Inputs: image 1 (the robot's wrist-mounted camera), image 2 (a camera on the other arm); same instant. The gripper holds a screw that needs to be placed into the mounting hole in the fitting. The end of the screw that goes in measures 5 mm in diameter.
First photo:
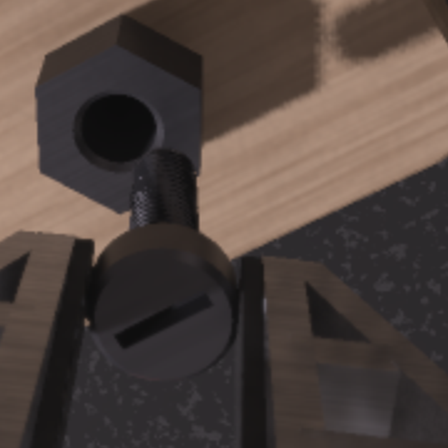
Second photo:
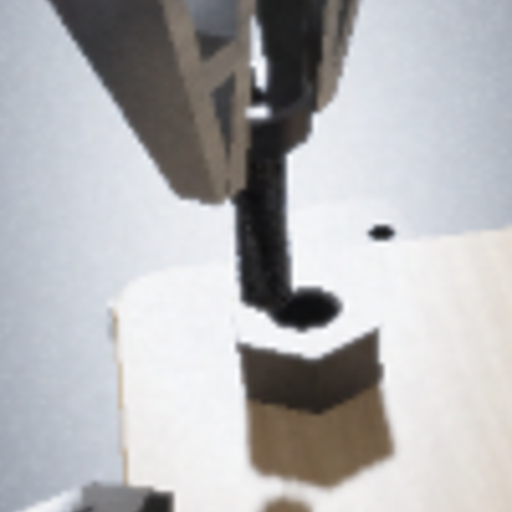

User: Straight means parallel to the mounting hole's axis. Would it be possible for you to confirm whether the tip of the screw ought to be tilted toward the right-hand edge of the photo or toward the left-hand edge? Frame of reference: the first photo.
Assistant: It ought to be tilted toward the right-hand edge.
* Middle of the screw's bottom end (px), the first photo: [164, 175]
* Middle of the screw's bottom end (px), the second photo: [265, 295]
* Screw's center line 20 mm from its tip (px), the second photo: [252, 98]
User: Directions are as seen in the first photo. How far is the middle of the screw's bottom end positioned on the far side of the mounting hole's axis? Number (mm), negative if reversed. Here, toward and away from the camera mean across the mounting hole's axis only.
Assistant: 1.4
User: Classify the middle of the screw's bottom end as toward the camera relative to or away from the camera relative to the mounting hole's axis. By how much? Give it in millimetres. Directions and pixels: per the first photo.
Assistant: Away, 1.4 mm
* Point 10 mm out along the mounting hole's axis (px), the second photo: [297, 214]
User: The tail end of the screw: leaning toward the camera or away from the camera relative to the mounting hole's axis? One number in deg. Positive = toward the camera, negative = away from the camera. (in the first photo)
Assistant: 3
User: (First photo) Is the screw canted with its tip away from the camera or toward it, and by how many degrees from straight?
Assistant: Tip away from the camera, 3°
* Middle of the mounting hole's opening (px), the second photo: [304, 308]
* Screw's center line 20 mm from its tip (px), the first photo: [163, 311]
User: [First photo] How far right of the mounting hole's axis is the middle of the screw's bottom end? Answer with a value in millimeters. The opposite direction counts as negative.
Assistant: 4.0
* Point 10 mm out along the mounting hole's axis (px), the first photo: [106, 193]
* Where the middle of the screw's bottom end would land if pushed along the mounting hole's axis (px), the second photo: [268, 328]
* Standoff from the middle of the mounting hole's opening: 3.5 mm
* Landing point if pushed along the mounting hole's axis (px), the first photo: [166, 155]
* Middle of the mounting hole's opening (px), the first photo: [118, 131]
